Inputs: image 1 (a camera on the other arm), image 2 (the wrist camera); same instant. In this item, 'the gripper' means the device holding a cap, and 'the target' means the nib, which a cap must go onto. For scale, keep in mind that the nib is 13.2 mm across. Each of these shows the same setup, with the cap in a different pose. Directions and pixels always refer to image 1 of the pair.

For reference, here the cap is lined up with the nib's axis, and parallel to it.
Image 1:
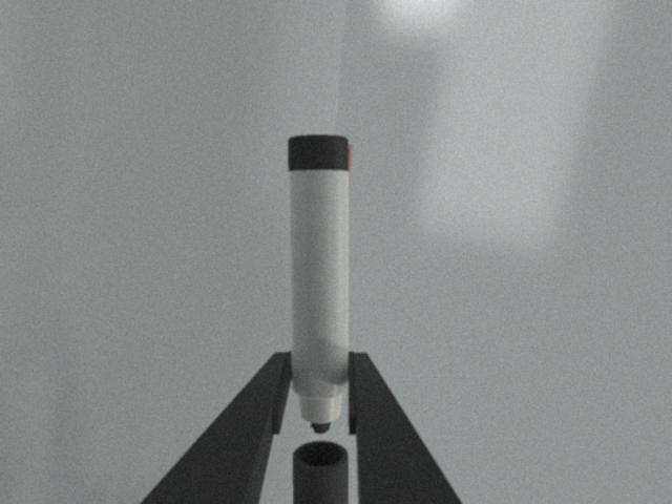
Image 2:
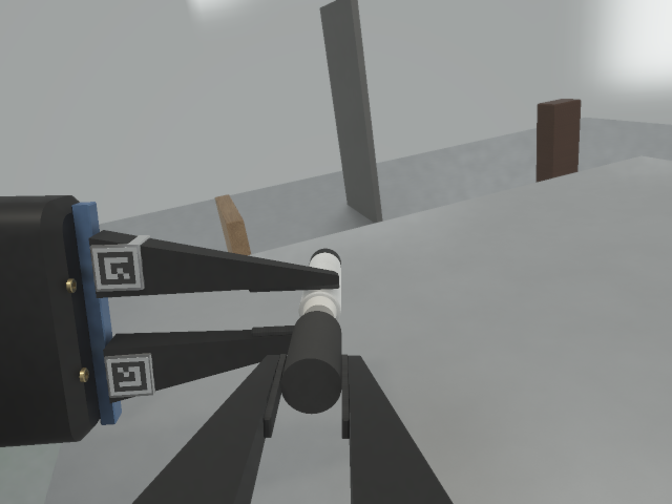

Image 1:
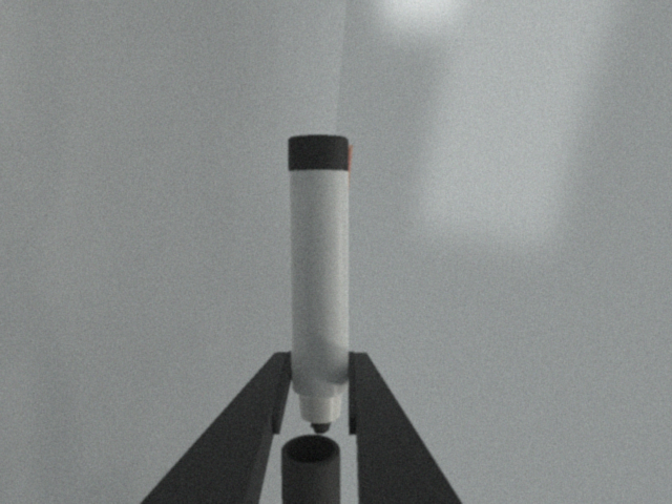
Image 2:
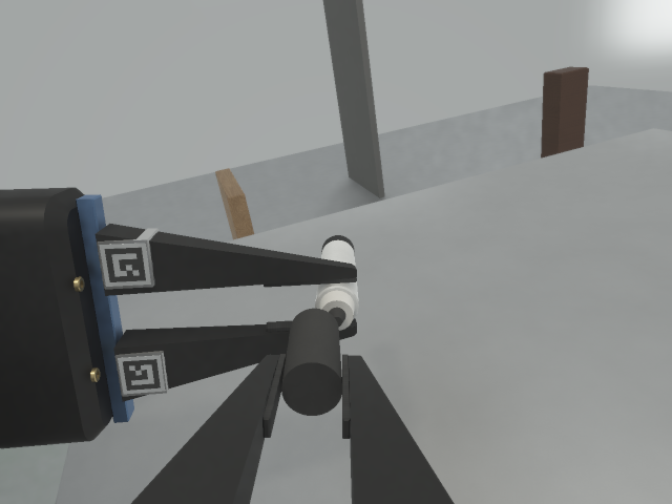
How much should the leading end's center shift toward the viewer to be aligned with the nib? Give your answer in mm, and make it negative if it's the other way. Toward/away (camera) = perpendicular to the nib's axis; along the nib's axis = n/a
-7.6
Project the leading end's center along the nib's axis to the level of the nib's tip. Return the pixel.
(310, 444)

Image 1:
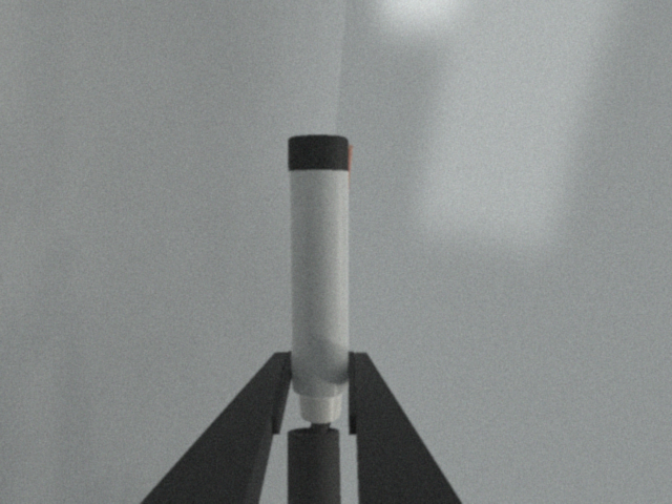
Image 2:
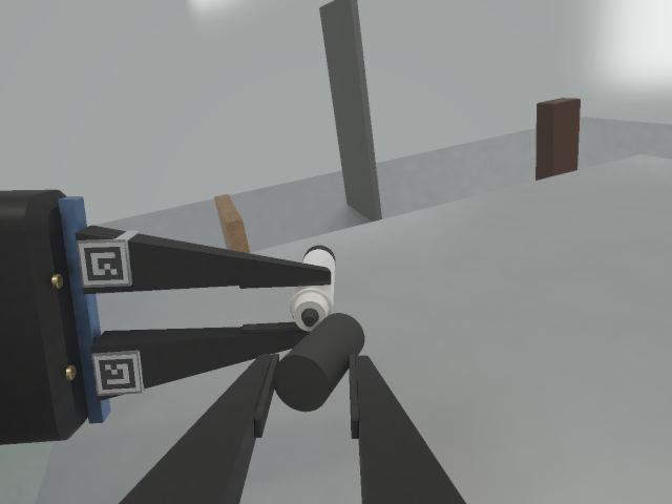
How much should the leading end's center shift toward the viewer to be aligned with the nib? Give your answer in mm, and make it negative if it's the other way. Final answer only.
11.8
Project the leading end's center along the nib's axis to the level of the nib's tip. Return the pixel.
(313, 413)
